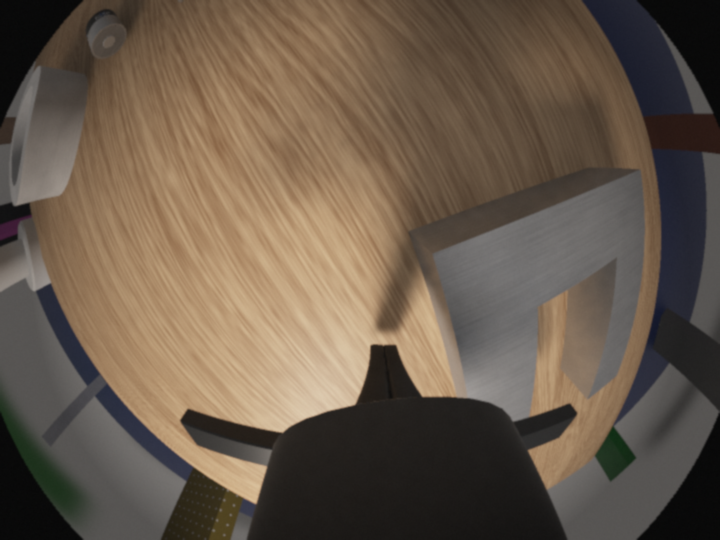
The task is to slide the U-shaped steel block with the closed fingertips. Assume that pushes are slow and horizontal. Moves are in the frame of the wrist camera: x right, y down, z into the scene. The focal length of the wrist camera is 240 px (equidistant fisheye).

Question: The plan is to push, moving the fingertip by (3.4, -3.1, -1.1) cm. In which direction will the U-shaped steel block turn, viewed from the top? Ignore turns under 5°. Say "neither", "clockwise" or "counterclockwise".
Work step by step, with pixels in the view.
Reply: The push goes from (383, 347) to (473, 274).
In the view, it goes mostly right.
The center of mass is at (556, 313). Projected to the push's height, it's at (541, 302).
The push's line passes above the center of mass.
Pushing right, above the center of mass, turns it clockwise.
Answer: clockwise
